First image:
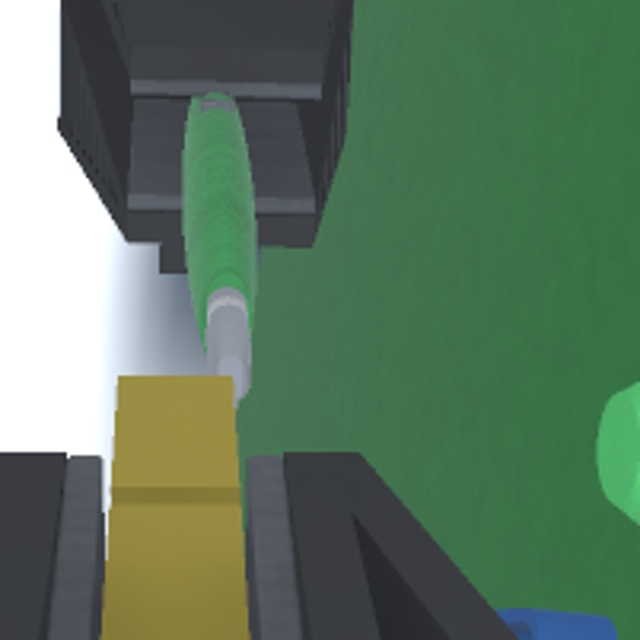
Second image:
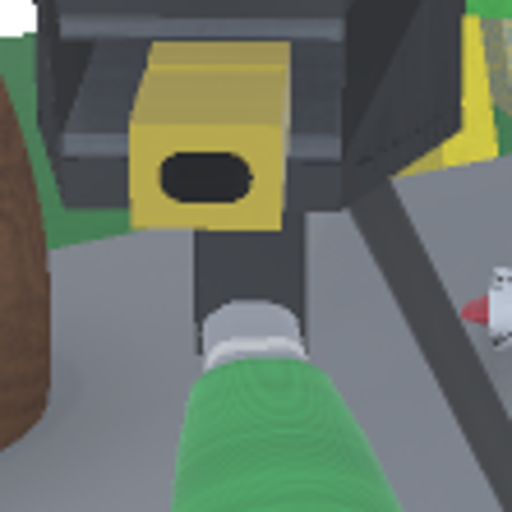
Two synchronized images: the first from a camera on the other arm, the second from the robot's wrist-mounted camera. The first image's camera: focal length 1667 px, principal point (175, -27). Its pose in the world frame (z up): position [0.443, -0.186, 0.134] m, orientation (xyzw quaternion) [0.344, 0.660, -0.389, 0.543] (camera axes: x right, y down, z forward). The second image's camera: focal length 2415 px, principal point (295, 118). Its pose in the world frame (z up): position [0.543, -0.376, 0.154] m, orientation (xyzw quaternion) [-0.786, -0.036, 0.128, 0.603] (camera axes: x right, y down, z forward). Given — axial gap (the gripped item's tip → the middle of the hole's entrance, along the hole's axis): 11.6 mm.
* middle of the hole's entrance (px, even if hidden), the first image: (175, 444)
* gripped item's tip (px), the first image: (230, 378)
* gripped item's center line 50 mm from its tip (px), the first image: (214, 149)
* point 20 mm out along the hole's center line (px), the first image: (175, 273)
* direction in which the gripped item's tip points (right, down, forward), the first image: [0.00, 0.17, -0.98]
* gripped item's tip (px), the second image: (247, 316)
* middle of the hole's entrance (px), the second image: (205, 177)
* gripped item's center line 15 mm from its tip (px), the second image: (271, 446)
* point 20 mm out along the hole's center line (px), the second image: (180, 318)
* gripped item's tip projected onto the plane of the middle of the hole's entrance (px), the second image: (256, 235)
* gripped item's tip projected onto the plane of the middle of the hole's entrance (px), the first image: (237, 490)
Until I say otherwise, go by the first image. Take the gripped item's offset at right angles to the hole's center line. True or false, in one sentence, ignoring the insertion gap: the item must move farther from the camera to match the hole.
False, it must not move farther from the camera.
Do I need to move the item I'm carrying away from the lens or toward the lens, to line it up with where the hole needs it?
I need to move it toward the lens.
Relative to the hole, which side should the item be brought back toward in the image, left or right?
Left
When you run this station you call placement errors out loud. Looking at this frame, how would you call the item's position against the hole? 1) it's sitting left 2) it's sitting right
2
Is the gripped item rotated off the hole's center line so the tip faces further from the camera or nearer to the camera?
nearer
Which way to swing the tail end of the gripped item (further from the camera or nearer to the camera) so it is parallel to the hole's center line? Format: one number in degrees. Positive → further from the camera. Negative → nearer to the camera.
-7
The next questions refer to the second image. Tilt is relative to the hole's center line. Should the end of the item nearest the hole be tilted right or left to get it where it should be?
right
